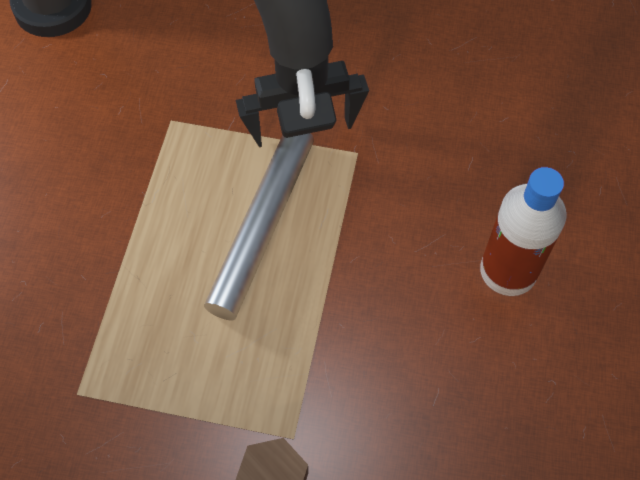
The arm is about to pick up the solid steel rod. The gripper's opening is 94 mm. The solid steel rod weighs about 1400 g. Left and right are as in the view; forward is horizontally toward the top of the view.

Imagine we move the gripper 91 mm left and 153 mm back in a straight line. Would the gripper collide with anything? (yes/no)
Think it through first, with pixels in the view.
Path of the gripper's tip: (303, 132) to (211, 260)
Height above the table: 8 mm to 8 mm
After 101 mm, a finger hits the solid steel rod at (295, 182).
Answer: yes
